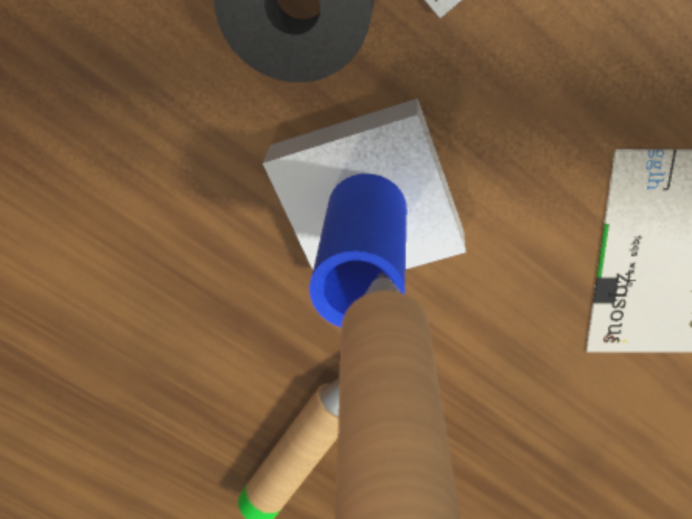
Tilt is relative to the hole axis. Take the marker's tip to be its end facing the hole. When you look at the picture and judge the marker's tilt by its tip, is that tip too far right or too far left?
The tip is too far left.

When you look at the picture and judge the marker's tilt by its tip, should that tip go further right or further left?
The tip should go further right.

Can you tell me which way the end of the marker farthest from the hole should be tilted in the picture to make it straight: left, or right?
Left

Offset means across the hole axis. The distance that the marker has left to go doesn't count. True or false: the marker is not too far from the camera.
True

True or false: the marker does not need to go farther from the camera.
False

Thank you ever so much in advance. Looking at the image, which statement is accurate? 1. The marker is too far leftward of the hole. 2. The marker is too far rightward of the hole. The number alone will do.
2

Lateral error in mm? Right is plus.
6 mm

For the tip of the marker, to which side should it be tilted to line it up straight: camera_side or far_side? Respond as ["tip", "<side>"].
["tip", "camera_side"]

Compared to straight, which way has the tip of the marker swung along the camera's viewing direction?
Away from the camera
